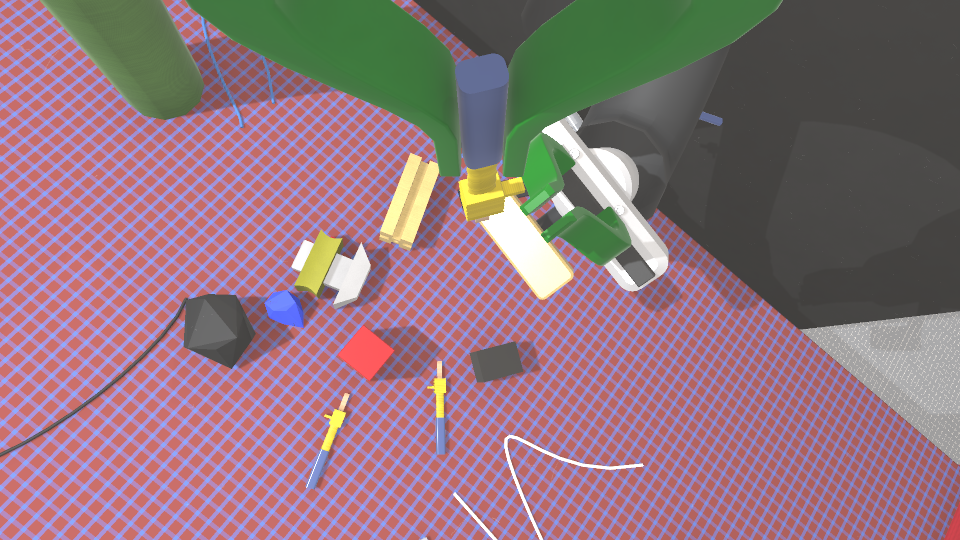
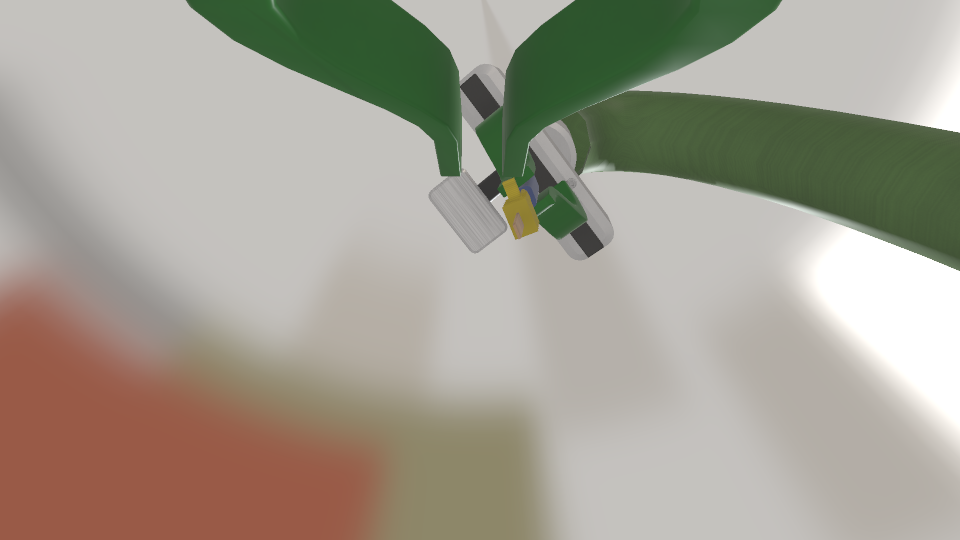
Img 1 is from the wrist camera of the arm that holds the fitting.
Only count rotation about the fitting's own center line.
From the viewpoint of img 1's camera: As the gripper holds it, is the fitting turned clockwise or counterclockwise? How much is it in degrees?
counterclockwise, 15°
